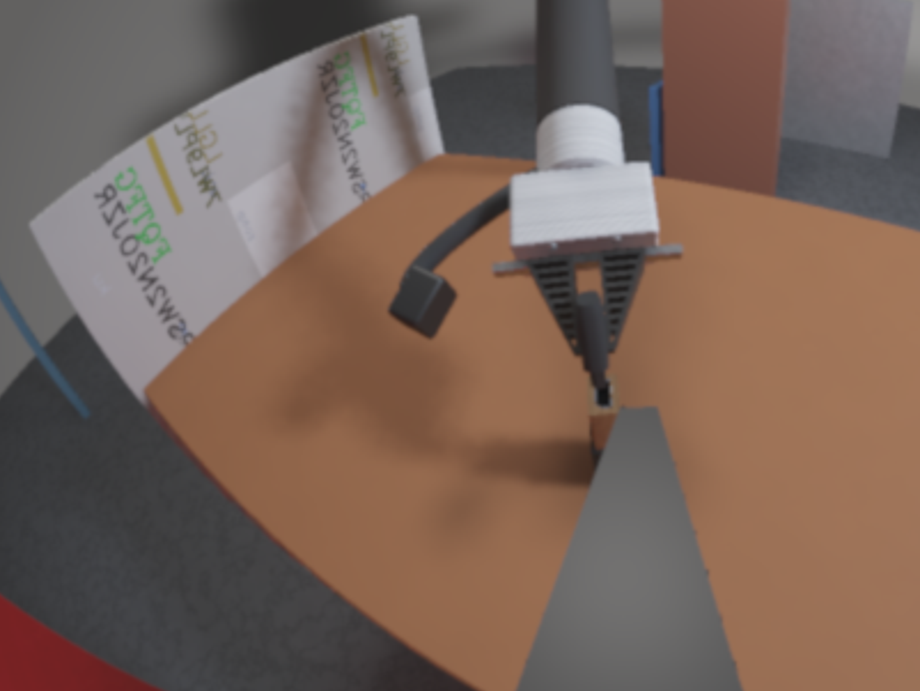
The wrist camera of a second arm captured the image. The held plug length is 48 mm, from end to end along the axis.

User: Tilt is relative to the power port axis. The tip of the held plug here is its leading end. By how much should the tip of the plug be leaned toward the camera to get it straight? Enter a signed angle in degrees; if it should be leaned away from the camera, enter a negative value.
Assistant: -15°
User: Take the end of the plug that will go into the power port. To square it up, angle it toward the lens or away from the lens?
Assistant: Away from the lens
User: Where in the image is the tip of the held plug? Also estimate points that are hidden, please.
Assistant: (598, 379)
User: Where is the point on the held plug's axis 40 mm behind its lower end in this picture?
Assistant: (589, 311)
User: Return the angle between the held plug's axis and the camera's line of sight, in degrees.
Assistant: 59 degrees
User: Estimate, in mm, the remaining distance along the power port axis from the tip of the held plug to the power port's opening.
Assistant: 12.3 mm
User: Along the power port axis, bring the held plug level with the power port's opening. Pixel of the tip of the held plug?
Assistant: (601, 394)
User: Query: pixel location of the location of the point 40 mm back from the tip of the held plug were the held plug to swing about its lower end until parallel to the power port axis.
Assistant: (590, 322)
